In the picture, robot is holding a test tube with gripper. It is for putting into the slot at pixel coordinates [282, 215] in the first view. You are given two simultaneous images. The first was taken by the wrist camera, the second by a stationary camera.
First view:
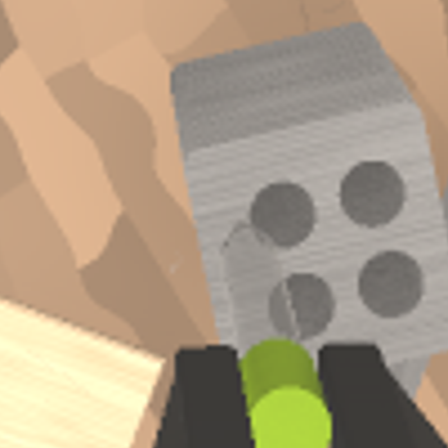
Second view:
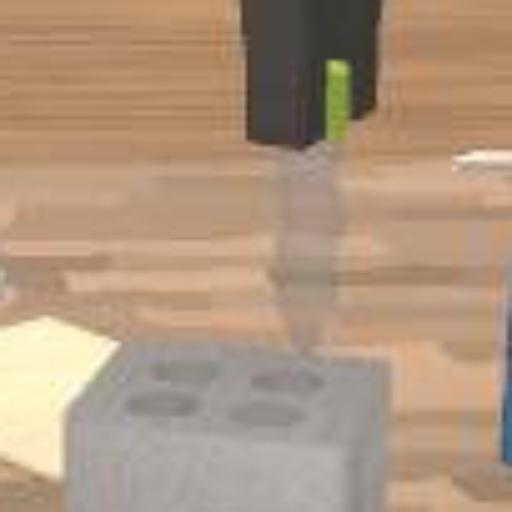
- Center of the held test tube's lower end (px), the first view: x=241, y=227
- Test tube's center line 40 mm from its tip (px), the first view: x=287, y=426
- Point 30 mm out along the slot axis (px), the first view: x=322, y=349
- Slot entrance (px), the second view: x=288, y=381
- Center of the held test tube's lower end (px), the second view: x=304, y=354
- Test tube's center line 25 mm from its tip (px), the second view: x=309, y=180
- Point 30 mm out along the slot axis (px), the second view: x=293, y=170
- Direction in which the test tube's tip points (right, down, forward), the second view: [-0.04, 0.89, 0.45]
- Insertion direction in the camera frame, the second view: [-0.04, 0.89, 0.45]
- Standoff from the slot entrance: 2.0 mm
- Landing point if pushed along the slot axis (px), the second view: x=303, y=367
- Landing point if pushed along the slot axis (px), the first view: x=239, y=219
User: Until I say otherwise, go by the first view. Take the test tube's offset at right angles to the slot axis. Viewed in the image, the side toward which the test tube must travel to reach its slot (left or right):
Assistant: Right
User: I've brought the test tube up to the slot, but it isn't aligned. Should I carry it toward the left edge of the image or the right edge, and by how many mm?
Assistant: The right edge, 6.7 mm
